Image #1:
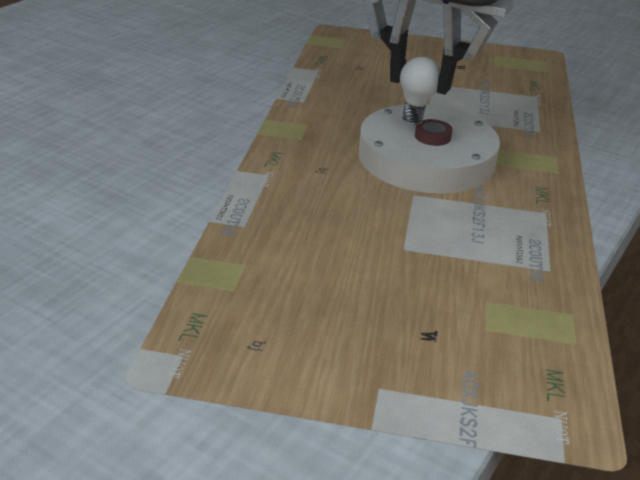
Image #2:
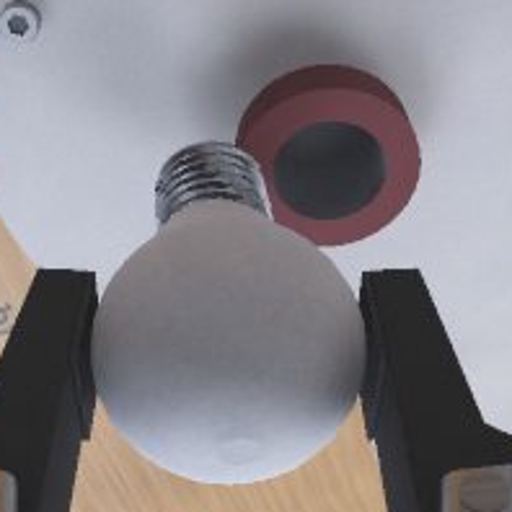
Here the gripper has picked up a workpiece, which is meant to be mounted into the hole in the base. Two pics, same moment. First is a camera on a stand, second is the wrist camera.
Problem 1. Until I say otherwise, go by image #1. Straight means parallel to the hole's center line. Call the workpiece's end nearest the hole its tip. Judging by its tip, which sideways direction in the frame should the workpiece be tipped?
Right
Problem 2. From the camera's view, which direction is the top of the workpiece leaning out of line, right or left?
Right
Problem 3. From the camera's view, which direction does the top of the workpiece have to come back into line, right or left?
Left
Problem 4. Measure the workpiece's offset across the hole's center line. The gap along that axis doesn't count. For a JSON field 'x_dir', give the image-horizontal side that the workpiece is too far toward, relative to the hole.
left
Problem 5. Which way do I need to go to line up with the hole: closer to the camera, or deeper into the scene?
Closer to the camera.
